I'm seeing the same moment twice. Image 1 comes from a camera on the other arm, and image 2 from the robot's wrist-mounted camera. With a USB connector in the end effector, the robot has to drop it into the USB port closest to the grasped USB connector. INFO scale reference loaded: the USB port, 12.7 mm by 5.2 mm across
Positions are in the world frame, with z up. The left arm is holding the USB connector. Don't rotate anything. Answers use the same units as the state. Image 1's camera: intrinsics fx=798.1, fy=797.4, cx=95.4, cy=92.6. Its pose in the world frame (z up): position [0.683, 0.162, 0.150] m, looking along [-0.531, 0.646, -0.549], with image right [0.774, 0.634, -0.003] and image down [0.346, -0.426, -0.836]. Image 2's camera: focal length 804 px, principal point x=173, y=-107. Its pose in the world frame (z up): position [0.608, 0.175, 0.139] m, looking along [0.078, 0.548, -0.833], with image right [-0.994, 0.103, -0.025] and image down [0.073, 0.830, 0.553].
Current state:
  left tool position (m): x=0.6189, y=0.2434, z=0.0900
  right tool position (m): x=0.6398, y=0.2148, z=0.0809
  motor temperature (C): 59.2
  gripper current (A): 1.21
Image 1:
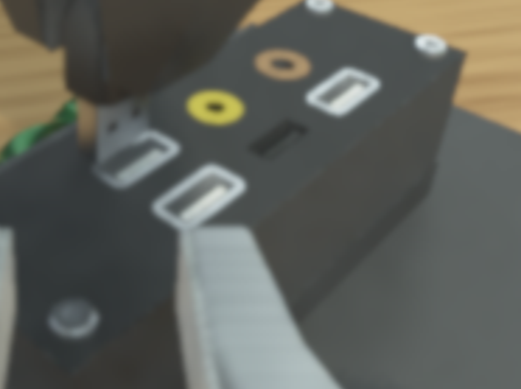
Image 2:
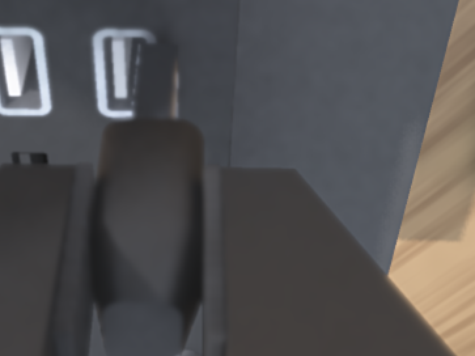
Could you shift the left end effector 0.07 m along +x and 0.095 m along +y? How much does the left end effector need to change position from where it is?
x=0.0700, y=0.0950, z=0.0000

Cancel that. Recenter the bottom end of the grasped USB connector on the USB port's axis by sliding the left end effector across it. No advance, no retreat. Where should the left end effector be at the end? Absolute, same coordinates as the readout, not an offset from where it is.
x=0.6230, y=0.2439, z=0.0900
